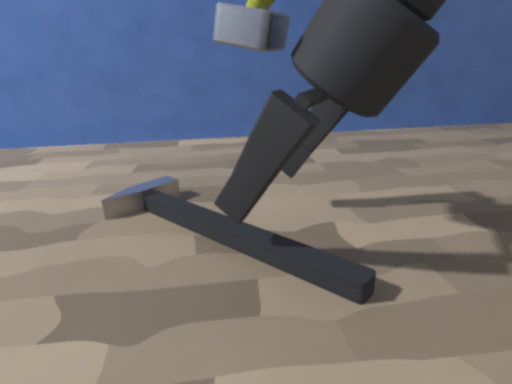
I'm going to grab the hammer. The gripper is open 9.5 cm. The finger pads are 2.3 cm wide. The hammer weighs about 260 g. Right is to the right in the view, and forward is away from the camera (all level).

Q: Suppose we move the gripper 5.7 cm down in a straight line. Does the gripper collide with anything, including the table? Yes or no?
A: Yes
